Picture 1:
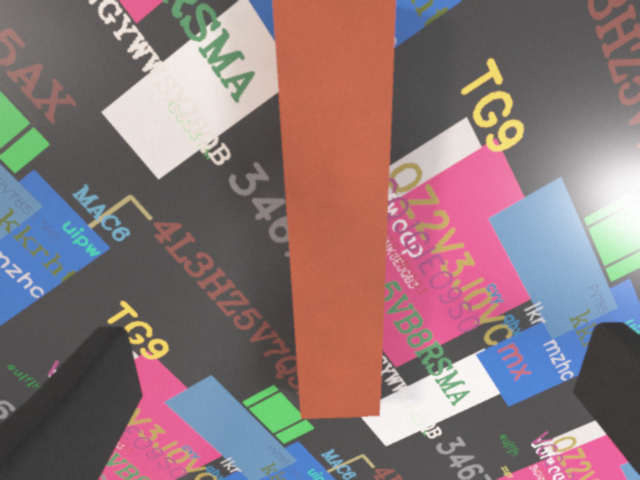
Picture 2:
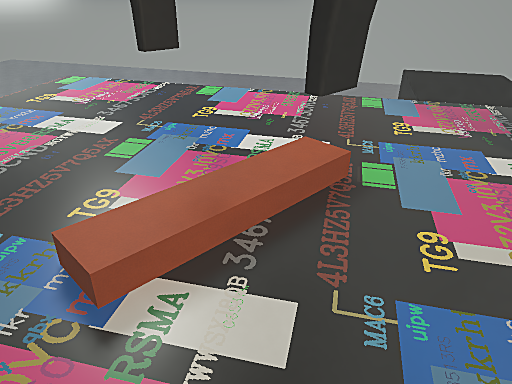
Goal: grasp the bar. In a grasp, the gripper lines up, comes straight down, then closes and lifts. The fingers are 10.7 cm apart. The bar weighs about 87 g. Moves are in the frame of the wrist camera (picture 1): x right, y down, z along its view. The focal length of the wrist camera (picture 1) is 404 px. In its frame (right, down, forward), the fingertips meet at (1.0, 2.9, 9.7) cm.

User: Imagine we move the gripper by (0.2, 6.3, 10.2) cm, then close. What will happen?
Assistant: The fingers miss it, and close on air.

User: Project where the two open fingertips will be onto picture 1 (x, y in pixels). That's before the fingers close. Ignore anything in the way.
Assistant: (234, 428) and (451, 426)
